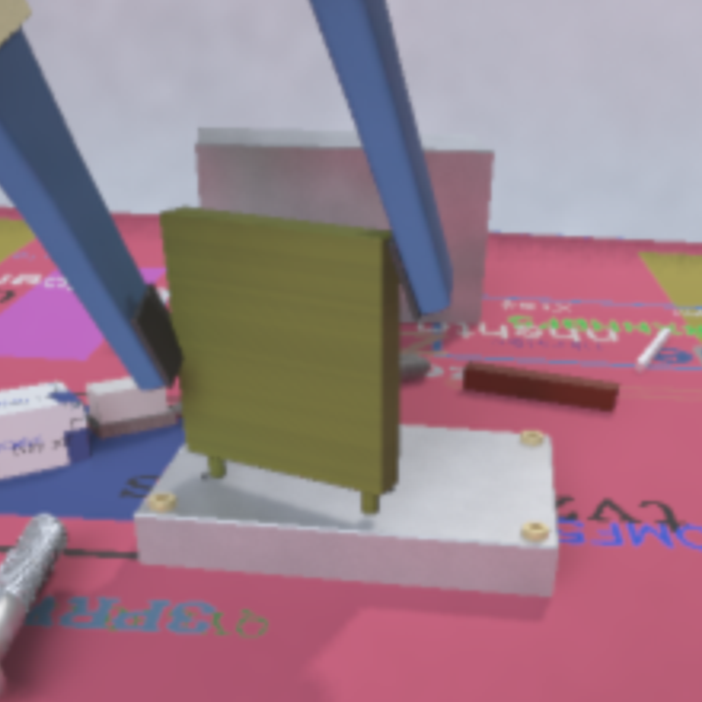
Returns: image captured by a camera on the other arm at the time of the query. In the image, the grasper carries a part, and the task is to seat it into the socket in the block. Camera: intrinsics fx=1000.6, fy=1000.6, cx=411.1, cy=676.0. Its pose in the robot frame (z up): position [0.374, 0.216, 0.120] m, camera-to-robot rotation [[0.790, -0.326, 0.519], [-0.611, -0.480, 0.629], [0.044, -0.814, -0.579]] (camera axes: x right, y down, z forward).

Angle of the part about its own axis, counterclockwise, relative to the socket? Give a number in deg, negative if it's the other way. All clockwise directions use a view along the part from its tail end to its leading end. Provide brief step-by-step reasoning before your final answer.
Across its leading end, its midline runs from [211, 474] to [377, 514]
Matched to the socket, that would run from [194, 489] to [389, 499]
So it's rolled about 22° clockwise
=> -22
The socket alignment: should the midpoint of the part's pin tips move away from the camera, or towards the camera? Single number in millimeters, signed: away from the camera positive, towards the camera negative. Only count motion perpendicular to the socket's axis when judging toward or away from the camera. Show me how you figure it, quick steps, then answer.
Leading end at [291, 494], socket at [296, 482]
Gap along the axis ≈ 0.9 mm
Pushed straight in, it lands at [291, 497]
Its miss has a component of 15.6 px towards the camera
Scale that way ≈ 1.73 px/mm
Offset = 15.6 / 1.73 = 9.0 mm
=> 9.0
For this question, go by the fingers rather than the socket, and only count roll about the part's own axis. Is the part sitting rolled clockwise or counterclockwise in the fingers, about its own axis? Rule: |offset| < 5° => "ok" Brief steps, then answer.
Across its leading end, its midline runs from [211, 474] to [377, 514]
Square in the fingers, that would run from [195, 487] to [389, 500]
So it's rolled about 20° clockwise
=> Clockwise
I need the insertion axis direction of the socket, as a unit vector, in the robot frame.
[0.00, 0.00, -1.00]
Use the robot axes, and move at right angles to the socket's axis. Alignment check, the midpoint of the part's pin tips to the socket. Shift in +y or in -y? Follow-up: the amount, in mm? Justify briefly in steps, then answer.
Move right ≈ 1.3 mm, along [0.85, -0.52, 0.00]
Move away from the camera ≈ 9.0 mm, along [0.52, 0.85, 0.00]
y: 1.3 × -0.52 + 9.0 × 0.85 = 7.0 mm
=> +y, 7.0 mm
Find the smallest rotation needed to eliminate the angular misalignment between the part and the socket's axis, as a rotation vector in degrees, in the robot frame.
[2, 1, 0]
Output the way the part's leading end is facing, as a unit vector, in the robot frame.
[0.01, -0.03, -1.00]
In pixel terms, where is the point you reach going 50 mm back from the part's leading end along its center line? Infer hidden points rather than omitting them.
[279, 278]
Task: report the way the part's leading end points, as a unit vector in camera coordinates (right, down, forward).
[-0.02, 0.83, 0.56]
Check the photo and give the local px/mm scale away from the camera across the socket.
1.7
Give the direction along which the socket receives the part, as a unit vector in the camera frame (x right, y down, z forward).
[-0.04, 0.81, 0.58]
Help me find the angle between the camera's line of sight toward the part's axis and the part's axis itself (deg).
66°
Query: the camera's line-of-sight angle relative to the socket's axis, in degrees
65°
